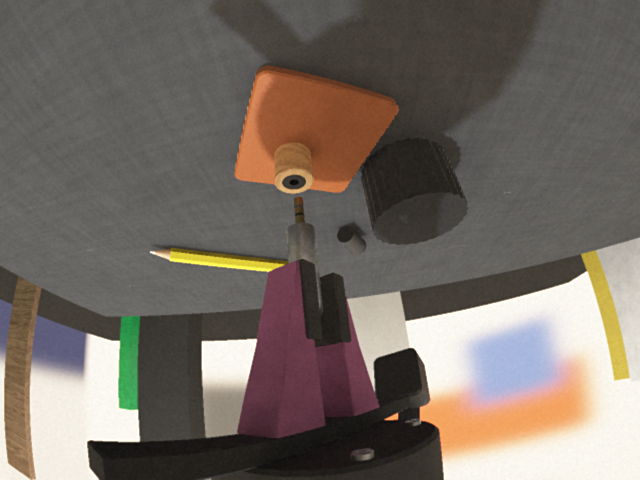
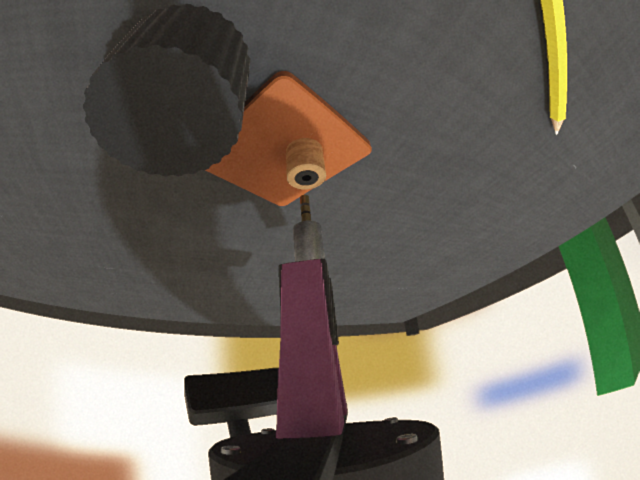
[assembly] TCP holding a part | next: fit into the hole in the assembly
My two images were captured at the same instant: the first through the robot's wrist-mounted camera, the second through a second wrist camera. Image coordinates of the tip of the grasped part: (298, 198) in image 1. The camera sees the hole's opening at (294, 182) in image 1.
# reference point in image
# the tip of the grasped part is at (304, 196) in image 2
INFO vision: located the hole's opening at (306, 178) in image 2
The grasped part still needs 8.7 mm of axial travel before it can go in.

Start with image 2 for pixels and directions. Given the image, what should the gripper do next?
Shift the part 1.5 mm right. Then guide it straight in.
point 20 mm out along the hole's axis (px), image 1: (296, 225)
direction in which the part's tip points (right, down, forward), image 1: [-0.10, -0.88, 0.46]
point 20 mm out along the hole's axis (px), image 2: (310, 221)
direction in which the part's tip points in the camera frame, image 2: [-0.10, -0.88, 0.46]
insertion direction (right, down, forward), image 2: [-0.10, -0.88, 0.46]
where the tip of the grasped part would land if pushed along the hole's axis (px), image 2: (302, 178)
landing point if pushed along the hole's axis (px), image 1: (297, 180)

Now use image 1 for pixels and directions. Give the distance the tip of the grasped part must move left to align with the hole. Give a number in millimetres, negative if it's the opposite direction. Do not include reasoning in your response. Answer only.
1.2

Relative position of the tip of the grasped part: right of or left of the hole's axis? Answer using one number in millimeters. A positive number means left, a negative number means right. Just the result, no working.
-1.2
